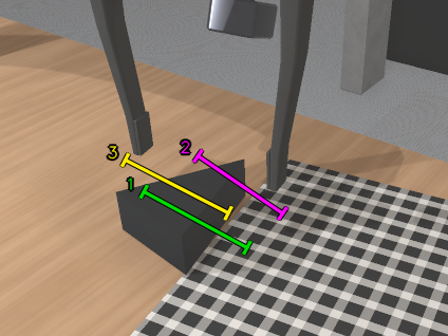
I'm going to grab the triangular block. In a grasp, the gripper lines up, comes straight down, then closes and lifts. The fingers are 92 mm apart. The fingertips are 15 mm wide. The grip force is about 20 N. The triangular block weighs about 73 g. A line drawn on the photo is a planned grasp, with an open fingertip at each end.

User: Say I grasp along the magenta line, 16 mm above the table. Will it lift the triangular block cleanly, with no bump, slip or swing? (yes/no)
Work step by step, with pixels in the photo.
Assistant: Open fingertips: (198, 155) and (282, 213)
Way in: clear.
The fingers overlap it by 14 mm from their tips.
Width at the pads: 11 mm
Once gripped, the pads press on it about 20° from head-on.
Weight: about 73 g
Center of mass: (184, 212), 46 mm horizontally from the middle of where it's gripped
The pads can hold that.
Answer: yes
